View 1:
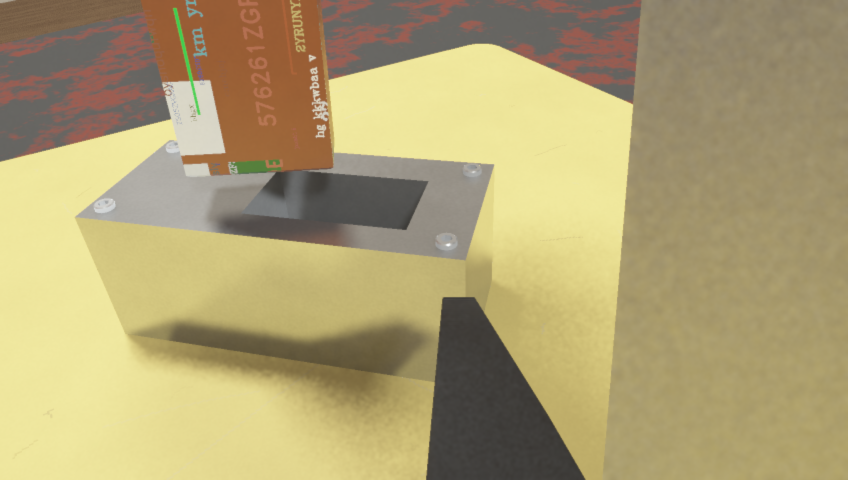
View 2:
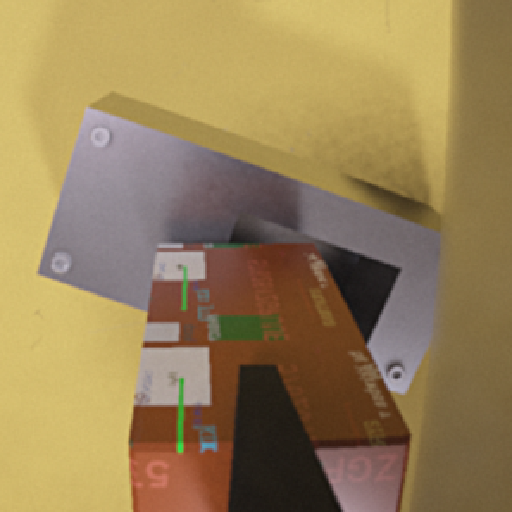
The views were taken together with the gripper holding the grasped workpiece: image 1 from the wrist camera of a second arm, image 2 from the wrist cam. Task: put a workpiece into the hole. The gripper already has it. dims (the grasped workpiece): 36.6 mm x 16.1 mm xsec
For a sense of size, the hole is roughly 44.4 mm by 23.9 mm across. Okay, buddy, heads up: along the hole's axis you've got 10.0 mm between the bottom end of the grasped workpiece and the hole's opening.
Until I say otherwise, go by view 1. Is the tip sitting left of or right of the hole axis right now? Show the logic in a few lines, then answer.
Tip at x=264, y=159, hole at x=337, y=196
Gap along the axis ≈ 10.0 mm
Pushed straight in, it lands at x=271, y=192
Its miss has a component of 64.1 px left
Scale that way ≈ 3.77 px/mm
Offset = 64.1 / 3.77 = 17.0 mm
Final answer: left
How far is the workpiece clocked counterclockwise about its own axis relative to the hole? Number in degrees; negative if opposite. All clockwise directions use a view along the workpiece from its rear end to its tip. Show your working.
Across its tip, its midline runs from x=196, y=163 to x=330, y=155
Matched to the hole, that would run from x=204, y=152 to x=326, y=166
So it's rolled about 19° counterclockwise
Final answer: 19
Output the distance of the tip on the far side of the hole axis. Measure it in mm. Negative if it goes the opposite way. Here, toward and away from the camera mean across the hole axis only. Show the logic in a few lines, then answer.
View 1: tip at x=264, y=159, hole at x=337, y=196
View 2: tip at x=236, y=274, hole at x=305, y=283
Let g be the gap along the axis, d the offset away from view 1's camera, and s the offset to the right in view 1
s ≈ -17.0 mm
In view 1 it looks 12.2 mm out along the axis: 0.86 g + 0.51 d + 0.03 s = 12.2
In view 2 it looks -6.8 mm out along the axis: 0.36 g - 0.92 d + 0.17 s = -6.8
Solving: g = 9.9 mm, d = 8.1 mm
Final answer: 8.1
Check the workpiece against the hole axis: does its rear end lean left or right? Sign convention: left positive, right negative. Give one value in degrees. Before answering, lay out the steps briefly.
Tip at x=264, y=159
30 mm back along its center line: x=244, y=46
If it were straight, that would be at x=240, y=46
The difference has a component of 4.5 px right
At about 4.36 px/mm, that's 4.5 / 4.36 = 1.0 mm
Its rear end leans asin(1.0 / 30) = 2° that way, so its tip points left
Final answer: -2
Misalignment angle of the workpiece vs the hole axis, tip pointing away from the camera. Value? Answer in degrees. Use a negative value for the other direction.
1
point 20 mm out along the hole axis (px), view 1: x=327, y=127
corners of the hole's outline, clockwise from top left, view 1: x=279, y=168, x=428, y=181, x=406, y=230, x=240, y=213
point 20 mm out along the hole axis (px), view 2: x=314, y=312
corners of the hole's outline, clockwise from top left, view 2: x=239, y=211, x=401, y=268, x=365, y=348, x=207, y=297
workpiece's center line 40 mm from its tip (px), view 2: x=247, y=346
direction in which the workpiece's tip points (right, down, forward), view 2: [-0.02, -0.29, 0.96]
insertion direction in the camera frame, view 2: [0.02, -0.28, 0.96]
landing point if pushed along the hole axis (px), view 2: x=235, y=261
